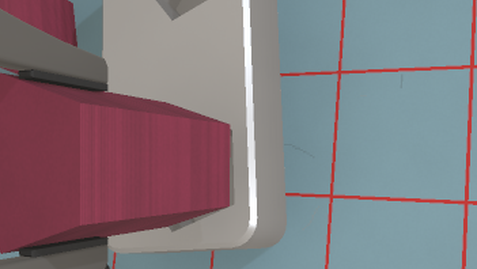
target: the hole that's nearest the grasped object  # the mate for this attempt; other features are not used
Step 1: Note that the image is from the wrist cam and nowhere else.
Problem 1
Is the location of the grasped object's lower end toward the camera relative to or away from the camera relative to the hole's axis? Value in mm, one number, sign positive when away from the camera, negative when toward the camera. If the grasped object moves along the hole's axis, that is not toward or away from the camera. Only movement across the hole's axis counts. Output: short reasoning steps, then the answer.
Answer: Leading end at (183, 165), hole at (187, 171)
Gap along the axis ≈ 11.4 mm
Pushed straight in, it lands at (201, 170)
Its miss has a component of 12.9 px toward the camera
Scale that way ≈ 2.67 px/mm
Offset = 12.9 / 2.67 = 4.8 mm
=> -4.8
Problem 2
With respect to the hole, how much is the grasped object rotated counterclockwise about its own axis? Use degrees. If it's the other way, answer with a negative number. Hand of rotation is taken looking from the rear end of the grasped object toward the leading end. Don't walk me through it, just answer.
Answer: -7
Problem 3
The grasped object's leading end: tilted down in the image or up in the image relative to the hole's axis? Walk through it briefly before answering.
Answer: Leading end at (183, 165)
50 mm back along its center line: (49, 164)
If it were straight, that would be at (62, 131)
The difference has a component of 35.2 px down in the image
At about 4.58 px/mm, that's 35.2 / 4.58 = 7.7 mm
Its rear end leans asin(7.7 / 50) = 9° that way, so its leading end points up in the image
=> up
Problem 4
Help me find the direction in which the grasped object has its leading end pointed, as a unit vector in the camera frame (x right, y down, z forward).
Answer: [0.43, -0.02, 0.90]
